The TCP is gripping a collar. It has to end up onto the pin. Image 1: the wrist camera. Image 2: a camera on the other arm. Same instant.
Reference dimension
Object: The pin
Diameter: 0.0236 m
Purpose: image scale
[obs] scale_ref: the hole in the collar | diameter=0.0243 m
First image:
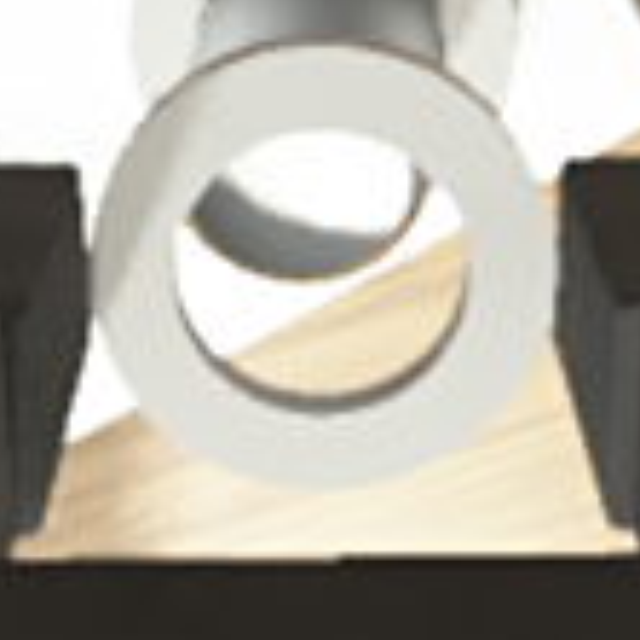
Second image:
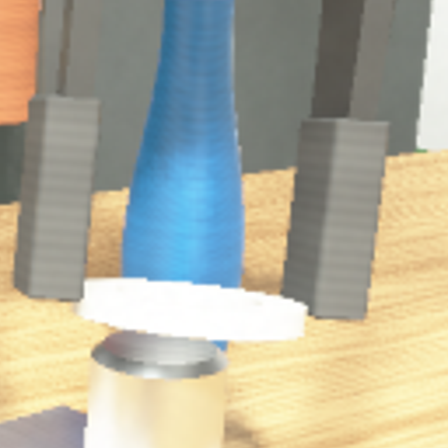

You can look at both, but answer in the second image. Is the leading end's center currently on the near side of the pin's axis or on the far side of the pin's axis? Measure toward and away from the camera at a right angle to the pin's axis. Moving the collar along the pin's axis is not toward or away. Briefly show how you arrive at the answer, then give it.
The second image: leading end at (184, 321), pin at (159, 345)
The first image: leading end at (321, 259), pin at (294, 177)
Let g be the gap along the axis, d the offset away from the second image's camera, and s the offset to the right in the second image
s ≈ 4.0 mm
In the second image it looks 4.3 mm out along the axis: 0.95 g + 0.31 d = 4.3
In the first image it looks 6.2 mm out along the axis: 0.45 g - 0.89 d + 0.07 s = 6.2
Solving: g = 5.7 mm, d = -3.7 mm
Answer: Near side

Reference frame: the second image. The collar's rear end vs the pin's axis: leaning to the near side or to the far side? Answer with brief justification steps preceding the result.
If it were straight, the collar would be seen about 73° from end-on
It's seen about 83° from end-on
Its rear end leans 83 - 73 = 10° to the far side, so its leading end points to the near side
Answer: Far side
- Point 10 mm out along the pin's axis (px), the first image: (282, 231)
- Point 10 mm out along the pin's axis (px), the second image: (163, 290)
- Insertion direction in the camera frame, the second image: [0.00, 0.96, 0.29]
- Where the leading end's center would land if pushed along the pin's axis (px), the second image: (182, 354)
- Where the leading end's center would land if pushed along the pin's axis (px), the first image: (326, 227)
